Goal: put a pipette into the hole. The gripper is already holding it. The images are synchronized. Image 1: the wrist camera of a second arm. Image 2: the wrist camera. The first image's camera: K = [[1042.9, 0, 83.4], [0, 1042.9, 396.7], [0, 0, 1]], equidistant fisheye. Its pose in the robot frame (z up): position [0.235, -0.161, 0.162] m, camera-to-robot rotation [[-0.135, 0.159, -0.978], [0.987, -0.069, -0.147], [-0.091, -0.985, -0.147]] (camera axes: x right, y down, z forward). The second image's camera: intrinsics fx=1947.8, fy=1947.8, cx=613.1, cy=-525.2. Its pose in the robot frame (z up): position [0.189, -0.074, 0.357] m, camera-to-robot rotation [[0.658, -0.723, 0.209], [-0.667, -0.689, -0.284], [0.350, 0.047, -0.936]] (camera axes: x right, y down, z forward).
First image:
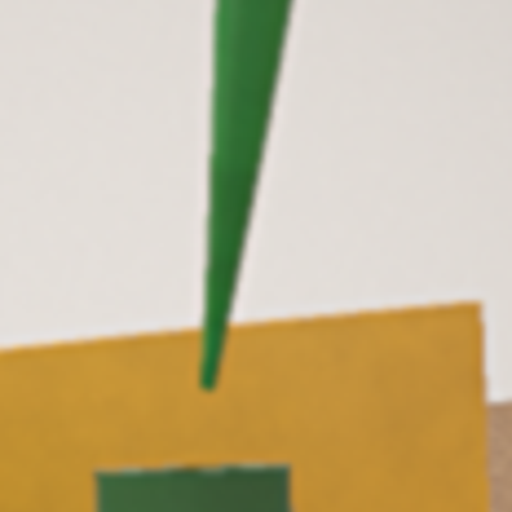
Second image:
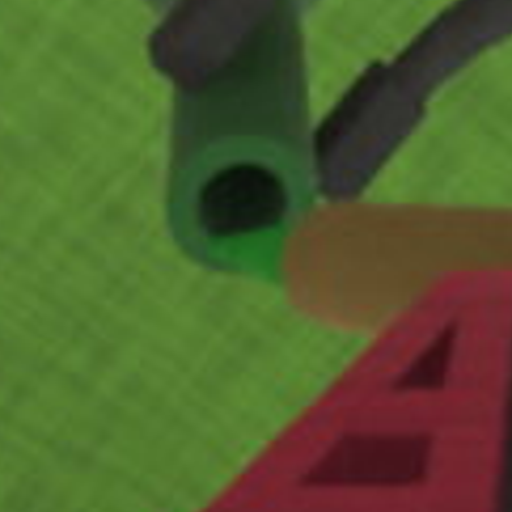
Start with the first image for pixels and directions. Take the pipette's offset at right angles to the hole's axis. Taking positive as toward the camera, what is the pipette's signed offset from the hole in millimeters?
-2.4 mm

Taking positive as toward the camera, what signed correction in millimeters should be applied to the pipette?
+2.4 mm

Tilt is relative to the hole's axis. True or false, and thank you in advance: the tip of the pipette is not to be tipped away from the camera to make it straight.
True

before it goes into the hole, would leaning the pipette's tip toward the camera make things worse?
no

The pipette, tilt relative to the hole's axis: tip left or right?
left

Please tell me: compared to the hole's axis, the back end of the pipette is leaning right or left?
right

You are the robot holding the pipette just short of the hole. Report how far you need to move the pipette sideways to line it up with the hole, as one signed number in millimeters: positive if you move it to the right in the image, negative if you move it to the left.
-1.6 mm

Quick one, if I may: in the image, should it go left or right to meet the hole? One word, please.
left
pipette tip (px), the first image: (207, 387)
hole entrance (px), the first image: (192, 467)
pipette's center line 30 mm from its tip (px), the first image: (249, 43)
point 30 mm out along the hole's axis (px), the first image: (176, 125)
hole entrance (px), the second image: (242, 204)
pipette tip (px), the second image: (216, 246)
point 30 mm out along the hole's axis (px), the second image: (245, 370)
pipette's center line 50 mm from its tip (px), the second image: (345, 264)
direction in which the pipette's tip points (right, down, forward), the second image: [-0.40, 0.31, 0.86]
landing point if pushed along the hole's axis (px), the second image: (216, 212)
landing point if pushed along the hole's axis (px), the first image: (210, 466)

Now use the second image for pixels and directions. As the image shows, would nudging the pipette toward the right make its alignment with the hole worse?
No

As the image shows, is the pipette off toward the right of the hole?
No
